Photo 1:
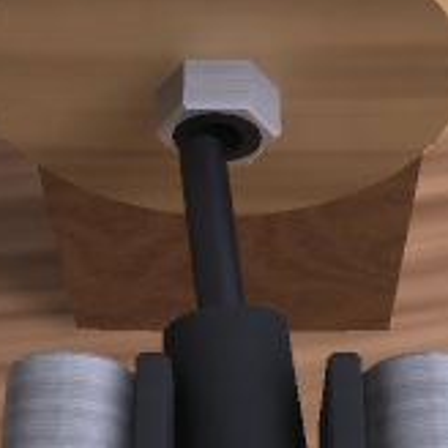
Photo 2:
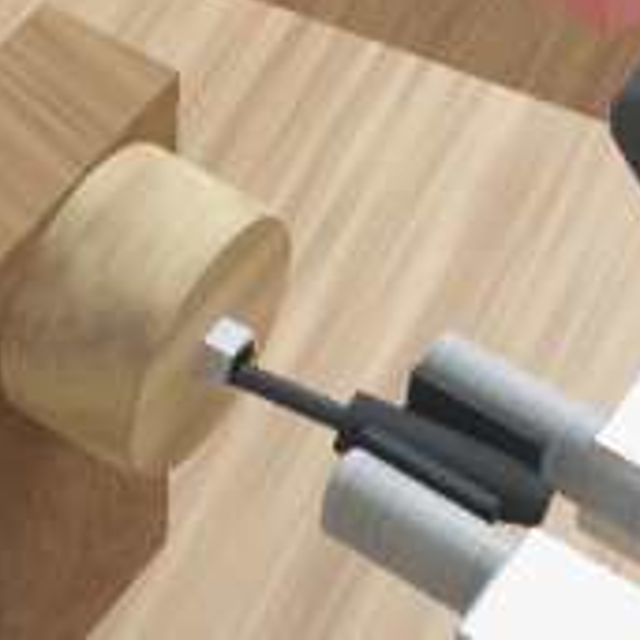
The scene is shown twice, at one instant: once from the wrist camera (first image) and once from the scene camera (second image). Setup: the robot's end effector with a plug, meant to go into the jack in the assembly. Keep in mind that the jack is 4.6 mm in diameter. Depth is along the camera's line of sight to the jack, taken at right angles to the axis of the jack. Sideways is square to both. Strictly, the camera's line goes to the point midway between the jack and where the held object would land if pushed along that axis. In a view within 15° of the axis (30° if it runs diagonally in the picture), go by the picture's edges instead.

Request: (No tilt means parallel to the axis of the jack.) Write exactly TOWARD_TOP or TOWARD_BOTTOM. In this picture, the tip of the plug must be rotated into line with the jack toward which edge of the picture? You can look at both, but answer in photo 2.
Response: TOWARD_TOP

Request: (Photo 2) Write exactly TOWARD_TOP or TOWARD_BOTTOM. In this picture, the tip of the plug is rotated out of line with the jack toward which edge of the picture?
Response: TOWARD_BOTTOM

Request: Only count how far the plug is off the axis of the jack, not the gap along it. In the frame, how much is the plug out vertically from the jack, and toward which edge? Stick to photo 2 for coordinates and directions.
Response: 1.3 mm, toward the bottom edge

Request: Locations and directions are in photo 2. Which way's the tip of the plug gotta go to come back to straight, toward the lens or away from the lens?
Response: Away

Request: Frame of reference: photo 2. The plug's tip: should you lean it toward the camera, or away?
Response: away

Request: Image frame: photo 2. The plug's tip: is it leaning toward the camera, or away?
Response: toward
